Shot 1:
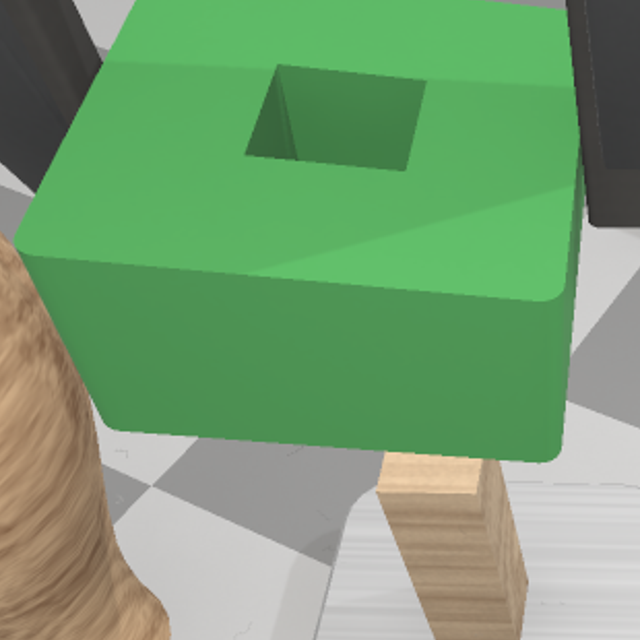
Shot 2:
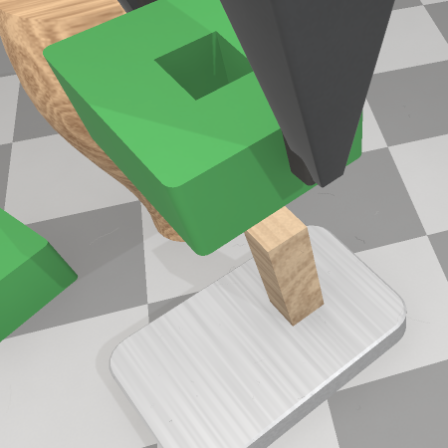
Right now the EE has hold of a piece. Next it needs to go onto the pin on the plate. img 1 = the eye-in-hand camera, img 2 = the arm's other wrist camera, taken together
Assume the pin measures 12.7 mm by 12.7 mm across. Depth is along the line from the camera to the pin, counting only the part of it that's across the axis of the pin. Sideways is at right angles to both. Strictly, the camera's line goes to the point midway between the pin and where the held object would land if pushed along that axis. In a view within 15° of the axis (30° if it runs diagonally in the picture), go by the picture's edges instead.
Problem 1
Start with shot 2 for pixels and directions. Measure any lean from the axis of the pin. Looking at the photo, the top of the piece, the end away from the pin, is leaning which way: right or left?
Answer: right
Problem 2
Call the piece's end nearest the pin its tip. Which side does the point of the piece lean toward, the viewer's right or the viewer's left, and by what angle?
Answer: The viewer's left, 2.6°
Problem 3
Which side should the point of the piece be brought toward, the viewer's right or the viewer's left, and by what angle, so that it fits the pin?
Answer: The viewer's right, 2.6°
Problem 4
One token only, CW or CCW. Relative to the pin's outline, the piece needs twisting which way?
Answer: CW
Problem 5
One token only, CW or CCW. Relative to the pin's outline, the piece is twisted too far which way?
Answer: CCW
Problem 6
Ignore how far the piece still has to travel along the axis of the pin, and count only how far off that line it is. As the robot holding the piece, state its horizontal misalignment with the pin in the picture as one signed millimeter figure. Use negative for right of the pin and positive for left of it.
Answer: +4.3 mm
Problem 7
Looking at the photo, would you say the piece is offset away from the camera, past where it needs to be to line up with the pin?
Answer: No
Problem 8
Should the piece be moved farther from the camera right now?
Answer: Yes
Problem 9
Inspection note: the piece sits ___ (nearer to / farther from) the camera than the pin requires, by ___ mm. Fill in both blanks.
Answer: Nearer to, 2.3 mm
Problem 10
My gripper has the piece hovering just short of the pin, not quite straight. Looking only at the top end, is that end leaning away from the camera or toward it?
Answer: Toward the camera.
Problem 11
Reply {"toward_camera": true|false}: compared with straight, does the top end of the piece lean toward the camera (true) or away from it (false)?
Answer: {"toward_camera": true}
